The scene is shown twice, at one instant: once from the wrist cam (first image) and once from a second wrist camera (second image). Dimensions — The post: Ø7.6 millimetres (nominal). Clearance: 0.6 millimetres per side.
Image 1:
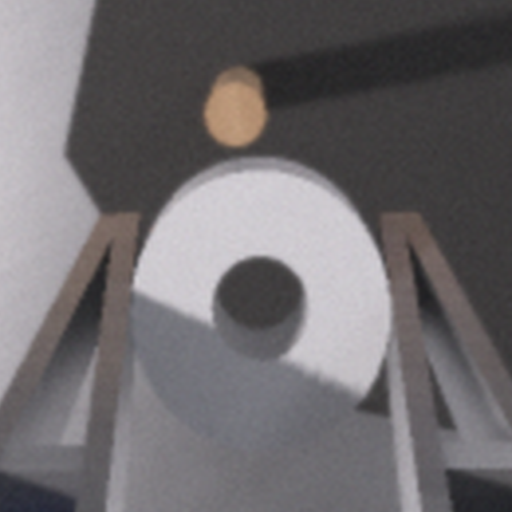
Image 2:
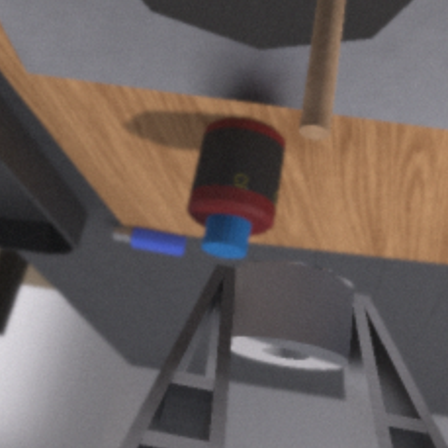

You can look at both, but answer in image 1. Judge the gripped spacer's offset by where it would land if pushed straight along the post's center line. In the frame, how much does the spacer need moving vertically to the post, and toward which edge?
13.1 mm, toward the top edge

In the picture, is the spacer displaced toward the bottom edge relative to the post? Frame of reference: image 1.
Yes

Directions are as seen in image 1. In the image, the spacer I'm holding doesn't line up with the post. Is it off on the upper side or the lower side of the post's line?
lower

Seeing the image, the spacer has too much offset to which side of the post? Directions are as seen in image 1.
The right
